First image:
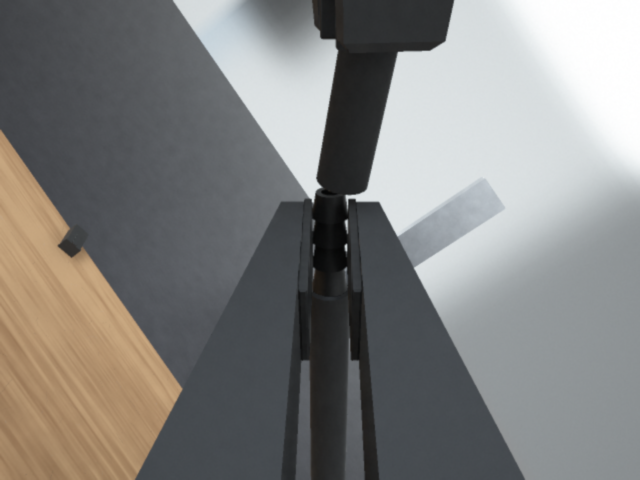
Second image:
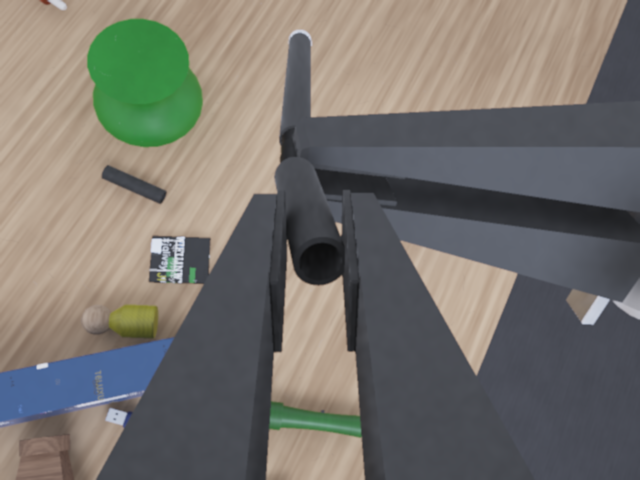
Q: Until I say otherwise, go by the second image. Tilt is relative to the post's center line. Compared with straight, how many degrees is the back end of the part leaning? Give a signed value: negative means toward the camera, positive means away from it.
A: -8°
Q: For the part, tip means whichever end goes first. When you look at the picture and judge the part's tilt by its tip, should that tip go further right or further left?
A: The tip should go further right.
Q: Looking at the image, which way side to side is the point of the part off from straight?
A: Left
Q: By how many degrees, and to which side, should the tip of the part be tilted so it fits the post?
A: 7° to the right
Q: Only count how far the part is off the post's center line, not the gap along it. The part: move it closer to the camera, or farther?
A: Farther
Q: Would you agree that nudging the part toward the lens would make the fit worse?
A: Yes
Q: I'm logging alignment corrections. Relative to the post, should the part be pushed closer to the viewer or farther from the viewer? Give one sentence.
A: It should be pushed farther from the viewer.
